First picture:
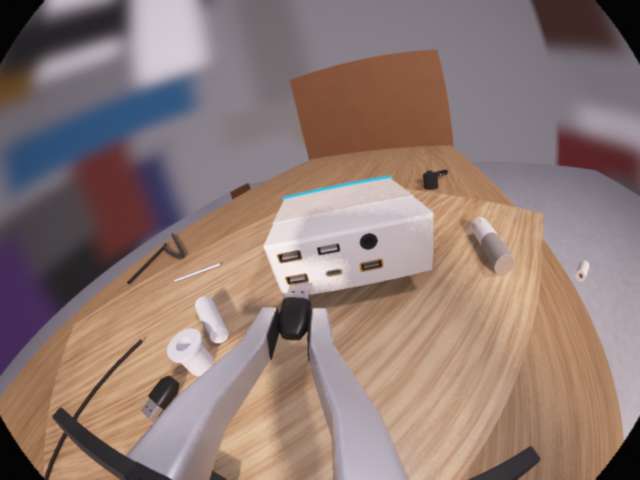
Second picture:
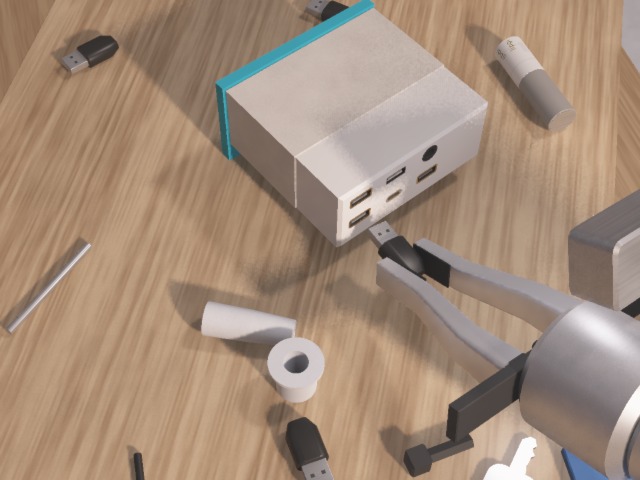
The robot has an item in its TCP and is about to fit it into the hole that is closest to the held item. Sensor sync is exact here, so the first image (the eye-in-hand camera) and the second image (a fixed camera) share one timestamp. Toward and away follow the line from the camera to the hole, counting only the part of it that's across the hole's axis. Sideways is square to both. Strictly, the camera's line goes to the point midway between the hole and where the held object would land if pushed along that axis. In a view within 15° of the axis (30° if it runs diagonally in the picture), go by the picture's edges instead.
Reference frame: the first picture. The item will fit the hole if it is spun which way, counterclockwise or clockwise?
counterclockwise
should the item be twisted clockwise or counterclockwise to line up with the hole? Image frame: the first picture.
counterclockwise
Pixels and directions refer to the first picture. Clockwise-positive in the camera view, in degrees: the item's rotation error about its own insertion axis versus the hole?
12°
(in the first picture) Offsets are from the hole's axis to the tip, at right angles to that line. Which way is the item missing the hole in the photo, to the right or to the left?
It's missing it to the right.
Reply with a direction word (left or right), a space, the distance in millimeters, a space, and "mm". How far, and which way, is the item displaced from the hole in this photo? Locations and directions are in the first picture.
right 2 mm
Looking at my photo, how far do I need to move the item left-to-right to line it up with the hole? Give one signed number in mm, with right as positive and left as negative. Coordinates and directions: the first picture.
-2 mm
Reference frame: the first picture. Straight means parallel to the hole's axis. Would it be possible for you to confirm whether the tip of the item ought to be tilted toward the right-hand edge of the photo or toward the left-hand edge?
It ought to be tilted toward the left-hand edge.
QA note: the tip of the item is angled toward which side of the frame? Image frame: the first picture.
Right
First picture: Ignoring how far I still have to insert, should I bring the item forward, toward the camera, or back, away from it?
I should bring it back.
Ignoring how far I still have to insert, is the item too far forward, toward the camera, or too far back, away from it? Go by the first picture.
It's too far forward.
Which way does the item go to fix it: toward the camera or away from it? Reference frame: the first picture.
Away from the camera, 1 mm.
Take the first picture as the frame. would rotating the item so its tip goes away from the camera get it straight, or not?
yes
